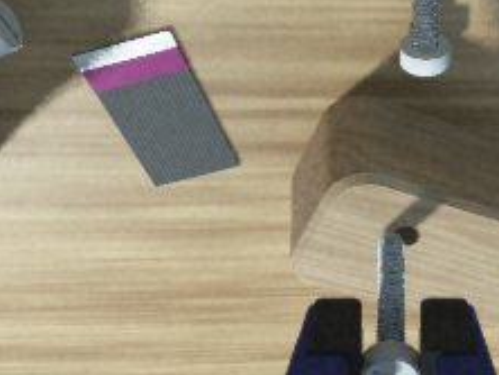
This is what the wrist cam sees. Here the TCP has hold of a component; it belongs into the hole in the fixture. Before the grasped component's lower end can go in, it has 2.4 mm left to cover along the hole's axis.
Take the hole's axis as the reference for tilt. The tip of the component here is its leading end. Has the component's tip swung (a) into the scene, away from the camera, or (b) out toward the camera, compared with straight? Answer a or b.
a
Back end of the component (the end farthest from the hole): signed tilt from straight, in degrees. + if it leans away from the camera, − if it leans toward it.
-6°
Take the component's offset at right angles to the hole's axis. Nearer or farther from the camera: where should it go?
farther
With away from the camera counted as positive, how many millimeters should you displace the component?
1.2 mm
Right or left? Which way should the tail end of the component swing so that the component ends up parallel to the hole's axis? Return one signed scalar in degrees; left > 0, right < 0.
-4
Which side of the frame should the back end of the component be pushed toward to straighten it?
Right
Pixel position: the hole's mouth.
(406, 236)
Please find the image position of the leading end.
(391, 242)
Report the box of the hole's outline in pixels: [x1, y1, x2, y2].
[392, 226, 420, 246]
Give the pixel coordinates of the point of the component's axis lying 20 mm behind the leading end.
(391, 303)
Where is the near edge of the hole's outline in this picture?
(405, 226)
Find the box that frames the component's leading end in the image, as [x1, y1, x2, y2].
[378, 232, 403, 251]
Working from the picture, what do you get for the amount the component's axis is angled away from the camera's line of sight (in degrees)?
40
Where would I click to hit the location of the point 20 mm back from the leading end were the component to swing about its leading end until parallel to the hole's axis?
(398, 309)
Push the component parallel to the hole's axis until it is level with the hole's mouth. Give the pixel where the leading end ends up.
(390, 235)
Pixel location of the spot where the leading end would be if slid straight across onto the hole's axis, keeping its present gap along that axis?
(407, 244)
